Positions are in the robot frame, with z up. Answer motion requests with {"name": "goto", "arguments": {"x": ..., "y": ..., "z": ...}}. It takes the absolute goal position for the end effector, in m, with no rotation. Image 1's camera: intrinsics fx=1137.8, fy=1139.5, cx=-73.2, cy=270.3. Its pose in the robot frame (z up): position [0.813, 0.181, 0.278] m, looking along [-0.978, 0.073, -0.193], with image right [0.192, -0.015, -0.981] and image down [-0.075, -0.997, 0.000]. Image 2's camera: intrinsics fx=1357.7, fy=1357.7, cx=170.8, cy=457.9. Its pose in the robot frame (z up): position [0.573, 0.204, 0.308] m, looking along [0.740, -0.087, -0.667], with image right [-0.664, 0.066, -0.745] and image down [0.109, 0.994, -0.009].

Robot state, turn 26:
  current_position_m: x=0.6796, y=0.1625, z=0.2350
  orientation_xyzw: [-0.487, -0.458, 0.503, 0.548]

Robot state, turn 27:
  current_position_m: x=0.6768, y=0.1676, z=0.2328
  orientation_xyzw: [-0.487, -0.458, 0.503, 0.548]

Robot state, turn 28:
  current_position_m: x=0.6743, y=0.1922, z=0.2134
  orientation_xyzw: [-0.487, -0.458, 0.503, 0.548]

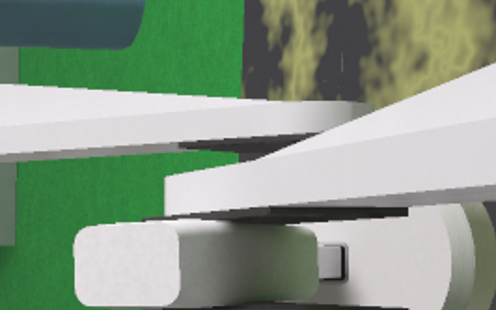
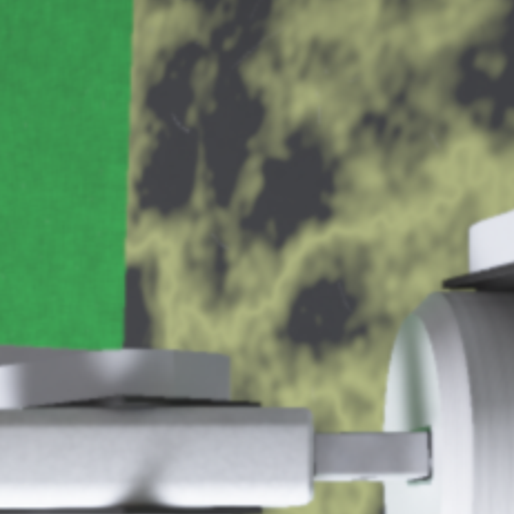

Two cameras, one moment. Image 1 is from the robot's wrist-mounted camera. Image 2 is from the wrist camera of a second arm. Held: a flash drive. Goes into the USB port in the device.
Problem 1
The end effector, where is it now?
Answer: x=0.6743, y=0.1922, z=0.2134
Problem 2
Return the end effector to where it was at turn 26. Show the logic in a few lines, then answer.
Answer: Now at x=0.6743, y=0.1922, z=0.2134
Move by x=0.0053, y=-0.0297, z=0.0216
x: 0.6743 + 0.0053 = 0.6796
y: 0.1922 - 0.0297 = 0.1625
z: 0.2134 + 0.0216 = 0.2350
Final answer: {"name": "goto", "arguments": {"x": 0.6796, "y": 0.1625, "z": 0.2350}}
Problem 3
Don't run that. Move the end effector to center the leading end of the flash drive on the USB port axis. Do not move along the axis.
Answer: {"name": "goto", "arguments": {"x": 0.6744, "y": 0.1922, "z": 0.2133}}
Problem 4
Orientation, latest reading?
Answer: [-0.487, -0.458, 0.503, 0.548]
